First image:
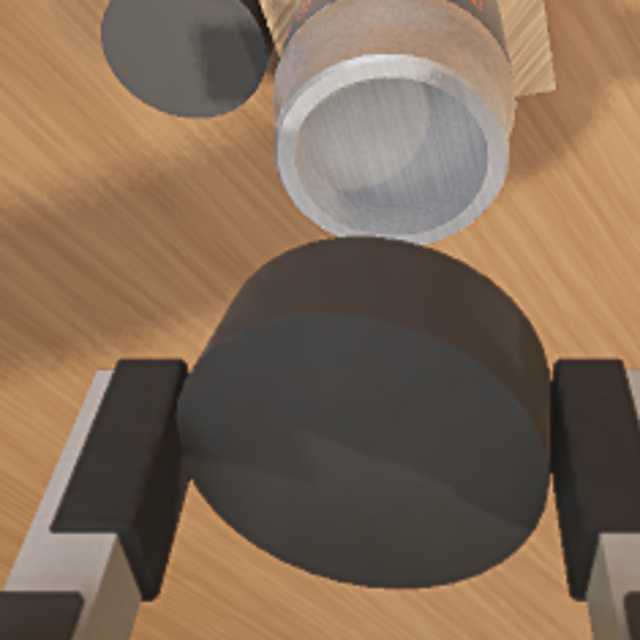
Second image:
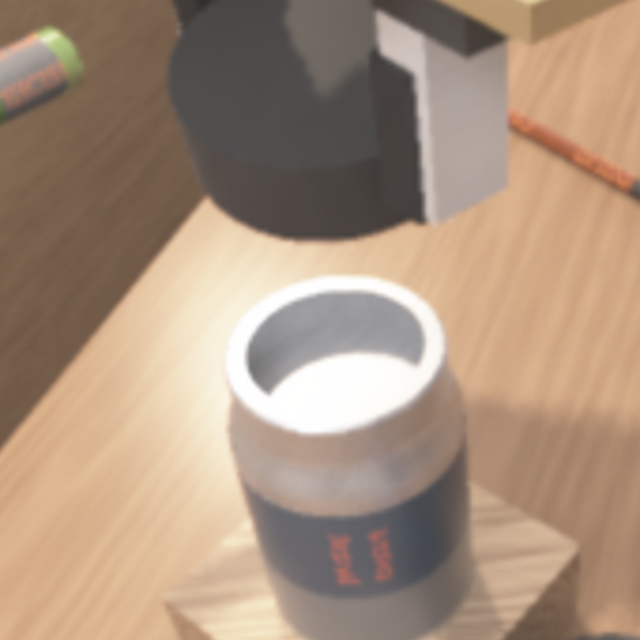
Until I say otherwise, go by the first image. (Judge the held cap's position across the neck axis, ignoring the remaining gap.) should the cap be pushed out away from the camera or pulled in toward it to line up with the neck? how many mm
pulled in toward the camera, 7.4 mm

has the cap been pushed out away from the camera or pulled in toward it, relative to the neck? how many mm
pushed out away from the camera, 7.4 mm

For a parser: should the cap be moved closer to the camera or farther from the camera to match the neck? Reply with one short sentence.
It should be moved closer to the camera.

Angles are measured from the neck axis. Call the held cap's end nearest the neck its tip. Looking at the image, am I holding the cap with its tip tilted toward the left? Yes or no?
No

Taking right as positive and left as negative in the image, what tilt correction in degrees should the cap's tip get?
-9°

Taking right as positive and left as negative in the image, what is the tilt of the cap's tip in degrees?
9°

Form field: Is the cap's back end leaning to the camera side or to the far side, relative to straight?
The back end leans 7° to the camera side.

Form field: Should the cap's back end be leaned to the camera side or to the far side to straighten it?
The back end should be leaned 7° to the far side.

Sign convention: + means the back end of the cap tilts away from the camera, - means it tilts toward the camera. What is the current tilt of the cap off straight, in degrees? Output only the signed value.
-7
